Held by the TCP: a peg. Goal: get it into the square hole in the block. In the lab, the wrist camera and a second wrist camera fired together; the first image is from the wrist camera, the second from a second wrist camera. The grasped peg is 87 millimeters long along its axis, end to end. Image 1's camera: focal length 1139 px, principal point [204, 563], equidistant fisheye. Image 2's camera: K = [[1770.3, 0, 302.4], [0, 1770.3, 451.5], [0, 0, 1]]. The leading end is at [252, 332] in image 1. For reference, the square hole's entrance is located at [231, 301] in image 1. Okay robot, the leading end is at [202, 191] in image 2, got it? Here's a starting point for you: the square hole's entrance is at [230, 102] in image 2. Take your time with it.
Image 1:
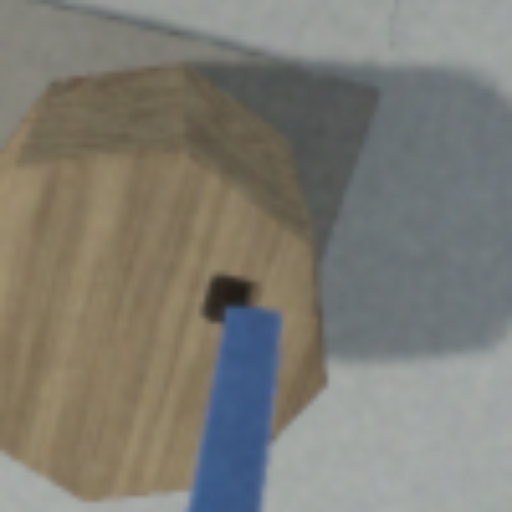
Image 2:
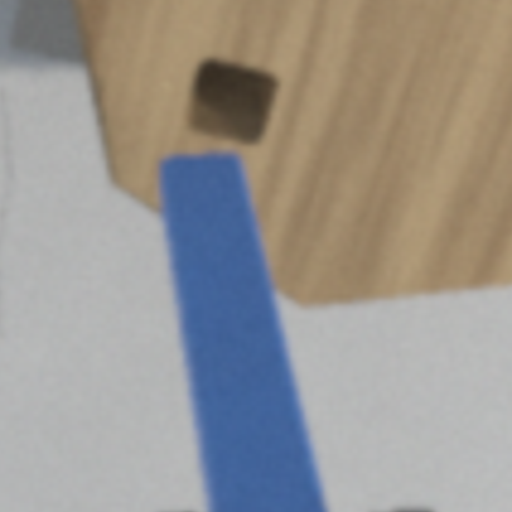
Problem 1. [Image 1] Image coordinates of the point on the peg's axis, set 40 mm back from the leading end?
[230, 484]

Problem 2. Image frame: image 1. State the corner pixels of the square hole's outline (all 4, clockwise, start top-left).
[213, 271], [265, 284], [249, 331], [198, 318]

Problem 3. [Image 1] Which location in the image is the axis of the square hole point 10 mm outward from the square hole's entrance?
[233, 327]

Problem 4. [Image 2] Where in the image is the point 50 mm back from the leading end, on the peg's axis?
[257, 473]

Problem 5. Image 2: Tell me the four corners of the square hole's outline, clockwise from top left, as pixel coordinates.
[199, 54], [282, 75], [260, 148], [180, 128]

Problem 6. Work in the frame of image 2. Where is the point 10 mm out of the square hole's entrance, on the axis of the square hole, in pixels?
[229, 146]

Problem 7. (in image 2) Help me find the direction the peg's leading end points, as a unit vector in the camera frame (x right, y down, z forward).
[-0.14, -0.57, 0.81]

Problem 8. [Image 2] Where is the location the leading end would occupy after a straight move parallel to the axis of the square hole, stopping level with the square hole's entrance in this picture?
[206, 119]

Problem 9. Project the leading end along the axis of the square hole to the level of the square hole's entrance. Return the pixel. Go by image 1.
[248, 290]

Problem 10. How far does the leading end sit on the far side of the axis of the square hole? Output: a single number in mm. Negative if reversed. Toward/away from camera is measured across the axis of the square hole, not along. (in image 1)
-2

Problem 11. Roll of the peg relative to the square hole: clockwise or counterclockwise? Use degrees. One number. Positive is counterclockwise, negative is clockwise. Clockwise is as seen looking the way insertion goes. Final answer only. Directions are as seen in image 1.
16.2

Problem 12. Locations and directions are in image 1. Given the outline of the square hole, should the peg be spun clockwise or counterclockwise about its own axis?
Clockwise

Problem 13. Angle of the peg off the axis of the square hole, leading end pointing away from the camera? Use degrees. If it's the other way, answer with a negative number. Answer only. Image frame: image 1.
-2.2

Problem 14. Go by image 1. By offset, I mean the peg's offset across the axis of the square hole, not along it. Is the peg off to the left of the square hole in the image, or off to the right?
It's off to the right.

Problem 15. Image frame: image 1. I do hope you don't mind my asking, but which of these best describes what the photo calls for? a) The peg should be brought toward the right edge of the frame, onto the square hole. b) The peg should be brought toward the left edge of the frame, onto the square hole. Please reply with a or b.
b
